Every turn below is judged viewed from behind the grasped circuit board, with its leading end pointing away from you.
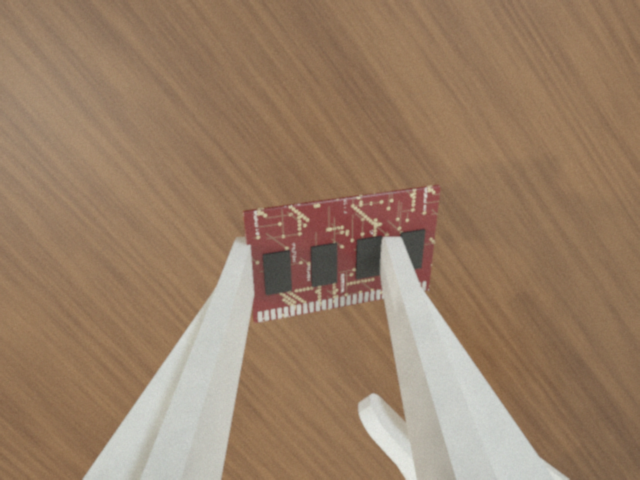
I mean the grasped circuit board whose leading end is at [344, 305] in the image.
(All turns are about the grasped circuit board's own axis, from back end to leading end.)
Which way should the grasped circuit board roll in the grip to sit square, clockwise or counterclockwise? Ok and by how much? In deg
17° clockwise
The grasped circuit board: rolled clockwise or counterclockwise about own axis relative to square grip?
counterclockwise
